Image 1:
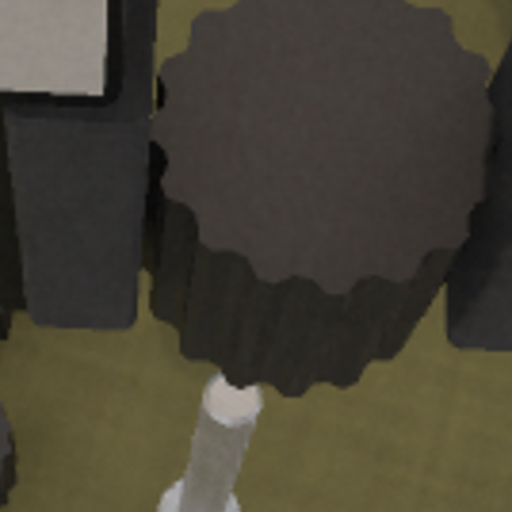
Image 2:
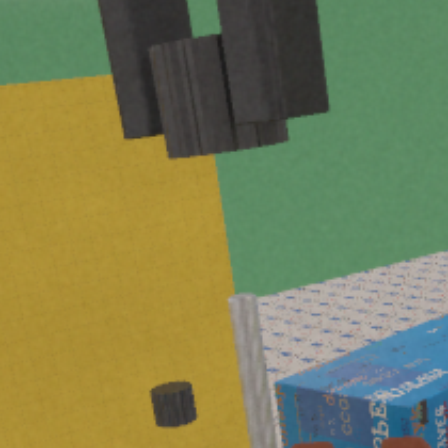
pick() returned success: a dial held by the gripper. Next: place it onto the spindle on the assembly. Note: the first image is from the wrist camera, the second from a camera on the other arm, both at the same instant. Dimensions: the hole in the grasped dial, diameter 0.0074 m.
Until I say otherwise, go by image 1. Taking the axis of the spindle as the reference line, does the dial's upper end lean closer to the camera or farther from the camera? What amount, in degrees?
1.0° closer
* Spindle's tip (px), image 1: (233, 395)
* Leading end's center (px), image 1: (286, 257)
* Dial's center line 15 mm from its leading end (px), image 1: (311, 180)
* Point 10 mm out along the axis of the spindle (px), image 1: (242, 364)
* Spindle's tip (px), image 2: (241, 295)
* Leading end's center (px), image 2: (228, 149)
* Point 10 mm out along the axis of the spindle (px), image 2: (235, 254)
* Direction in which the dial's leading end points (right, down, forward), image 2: [0.14, 0.94, 0.32]
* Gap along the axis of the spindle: 34.0 mm
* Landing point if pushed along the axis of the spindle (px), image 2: (249, 294)
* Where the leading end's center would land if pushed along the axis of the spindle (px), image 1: (246, 387)
